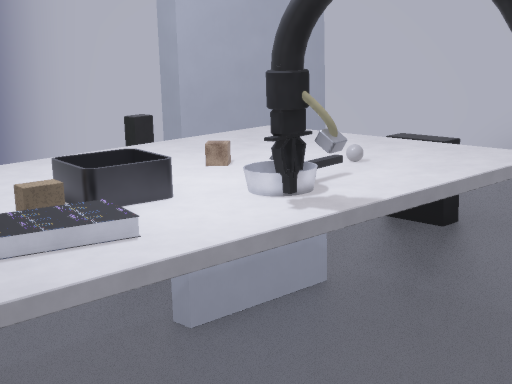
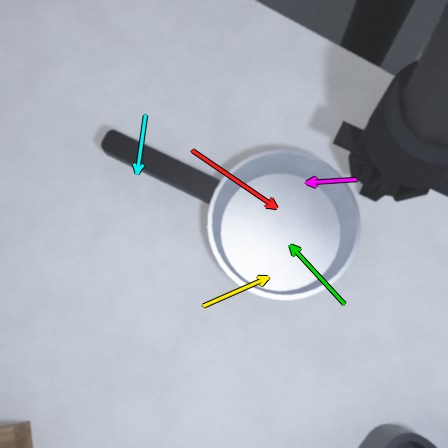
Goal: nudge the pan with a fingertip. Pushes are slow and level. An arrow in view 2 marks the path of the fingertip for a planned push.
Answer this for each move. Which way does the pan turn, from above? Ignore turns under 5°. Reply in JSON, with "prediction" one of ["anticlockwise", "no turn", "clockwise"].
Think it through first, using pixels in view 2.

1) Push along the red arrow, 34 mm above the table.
Center of mass: [272, 224]
Path: [192, 151] to [275, 207]
Looking along the push, its line passes 11 mm left of the center of mass.
Pushing on the left turns it clockwise.
Answer: {"prediction": "clockwise"}
